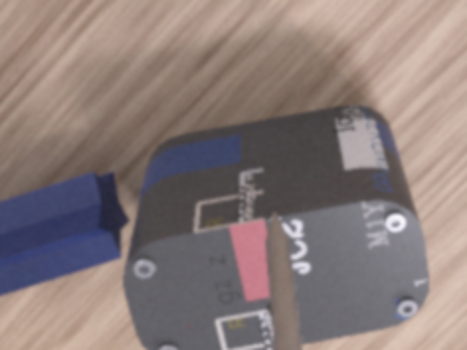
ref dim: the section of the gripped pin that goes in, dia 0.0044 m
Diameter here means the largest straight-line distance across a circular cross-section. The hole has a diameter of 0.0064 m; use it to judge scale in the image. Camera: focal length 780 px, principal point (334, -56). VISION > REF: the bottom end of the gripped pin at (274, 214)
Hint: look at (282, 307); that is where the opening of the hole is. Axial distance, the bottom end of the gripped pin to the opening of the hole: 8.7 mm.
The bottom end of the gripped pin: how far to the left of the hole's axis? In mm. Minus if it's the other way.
0.7
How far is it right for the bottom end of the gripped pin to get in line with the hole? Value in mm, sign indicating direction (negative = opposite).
0.7
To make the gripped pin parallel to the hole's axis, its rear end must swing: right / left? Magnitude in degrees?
2.4° left
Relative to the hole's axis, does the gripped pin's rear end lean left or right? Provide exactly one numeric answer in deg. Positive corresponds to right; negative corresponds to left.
2.4
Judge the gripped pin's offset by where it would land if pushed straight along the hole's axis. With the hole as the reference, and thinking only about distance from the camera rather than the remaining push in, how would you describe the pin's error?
Closer to the camera than the target
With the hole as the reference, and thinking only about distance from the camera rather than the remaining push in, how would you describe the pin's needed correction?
Further from the camera
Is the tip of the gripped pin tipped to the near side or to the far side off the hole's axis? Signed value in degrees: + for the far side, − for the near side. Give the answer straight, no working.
-6.5
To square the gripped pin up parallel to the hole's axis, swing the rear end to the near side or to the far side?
near side
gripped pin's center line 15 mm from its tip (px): (281, 280)
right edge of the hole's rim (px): (298, 305)
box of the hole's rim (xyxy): [266, 294, 298, 319]
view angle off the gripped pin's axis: 44.5°
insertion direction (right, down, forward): [-0.10, -0.32, 0.94]
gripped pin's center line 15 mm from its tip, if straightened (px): (277, 273)
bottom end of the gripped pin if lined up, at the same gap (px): (284, 340)
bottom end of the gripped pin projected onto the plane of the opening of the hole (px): (273, 184)
